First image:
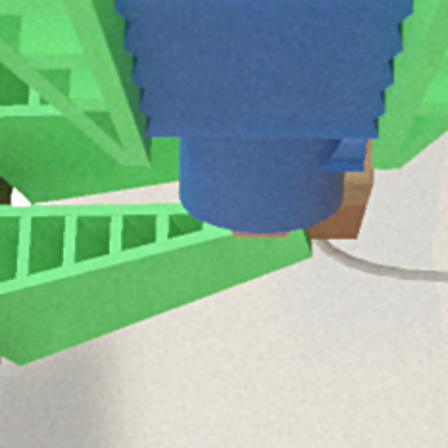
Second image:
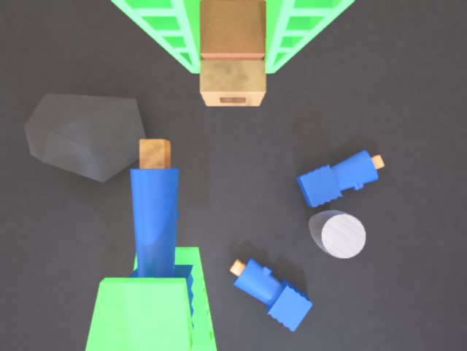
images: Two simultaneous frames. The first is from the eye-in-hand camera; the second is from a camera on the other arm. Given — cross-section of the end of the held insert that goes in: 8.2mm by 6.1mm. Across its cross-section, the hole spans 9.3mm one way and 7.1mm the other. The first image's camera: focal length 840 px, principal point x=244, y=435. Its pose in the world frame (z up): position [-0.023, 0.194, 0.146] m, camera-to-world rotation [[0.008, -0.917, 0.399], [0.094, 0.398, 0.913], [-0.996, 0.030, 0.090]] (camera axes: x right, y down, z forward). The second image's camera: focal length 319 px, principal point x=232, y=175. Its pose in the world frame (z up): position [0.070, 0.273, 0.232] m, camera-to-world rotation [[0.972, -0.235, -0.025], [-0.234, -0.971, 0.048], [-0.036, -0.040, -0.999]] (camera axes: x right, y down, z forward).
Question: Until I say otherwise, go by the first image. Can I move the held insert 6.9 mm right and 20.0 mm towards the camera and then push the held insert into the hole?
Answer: No. That move goes the wrong way. Shift the held insert 6.9 mm right and 20.0 mm away from the camera. Then push it straight in.
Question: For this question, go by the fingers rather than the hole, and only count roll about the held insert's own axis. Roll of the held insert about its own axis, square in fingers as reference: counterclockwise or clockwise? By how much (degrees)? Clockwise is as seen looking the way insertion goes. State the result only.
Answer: 0.0°
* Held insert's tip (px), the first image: x=260, y=217
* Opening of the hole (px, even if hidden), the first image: x=315, y=132
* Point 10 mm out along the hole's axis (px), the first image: x=320, y=96
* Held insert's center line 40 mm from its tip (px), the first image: x=263, y=32
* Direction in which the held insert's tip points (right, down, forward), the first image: [0.01, 0.17, 0.98]
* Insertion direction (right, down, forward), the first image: [0.01, 0.17, 0.99]
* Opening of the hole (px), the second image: x=232, y=100
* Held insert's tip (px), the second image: x=155, y=140
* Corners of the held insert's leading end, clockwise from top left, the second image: x=139, y=139, x=163, y=139, x=170, y=141, x=148, y=141
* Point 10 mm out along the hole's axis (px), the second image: x=232, y=137
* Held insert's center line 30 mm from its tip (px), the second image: x=157, y=258
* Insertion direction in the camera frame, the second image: [0.00, -1.00, -0.04]
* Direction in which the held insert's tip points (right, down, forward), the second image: [0.00, -1.00, -0.04]
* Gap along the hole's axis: 11.5 mm
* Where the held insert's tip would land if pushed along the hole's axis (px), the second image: x=155, y=94
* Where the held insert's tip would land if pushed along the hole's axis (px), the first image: x=260, y=249
